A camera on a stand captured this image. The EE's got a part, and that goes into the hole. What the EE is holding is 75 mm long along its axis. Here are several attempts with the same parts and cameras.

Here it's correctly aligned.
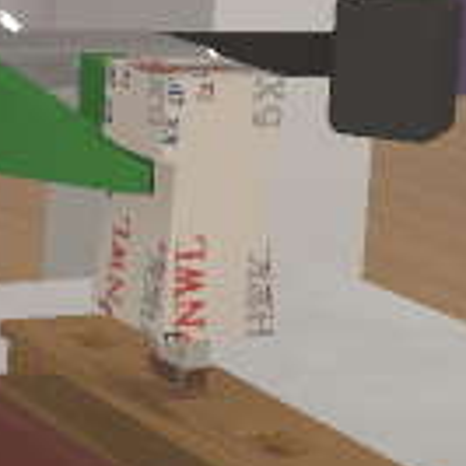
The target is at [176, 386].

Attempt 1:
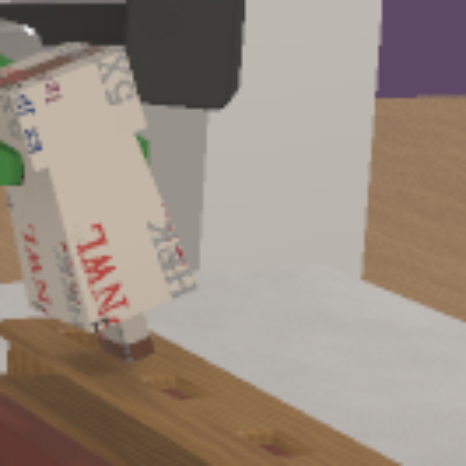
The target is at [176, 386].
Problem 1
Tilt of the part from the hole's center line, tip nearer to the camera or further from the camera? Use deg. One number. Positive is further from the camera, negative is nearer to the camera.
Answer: 5

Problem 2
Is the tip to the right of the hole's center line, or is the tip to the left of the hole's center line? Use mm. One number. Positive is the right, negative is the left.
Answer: -12.3

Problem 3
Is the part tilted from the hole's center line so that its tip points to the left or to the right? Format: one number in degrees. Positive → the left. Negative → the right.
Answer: -19

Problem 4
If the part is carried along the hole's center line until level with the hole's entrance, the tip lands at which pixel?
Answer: [127, 358]

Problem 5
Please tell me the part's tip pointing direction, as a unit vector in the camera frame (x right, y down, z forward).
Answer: [0.27, 0.91, 0.33]
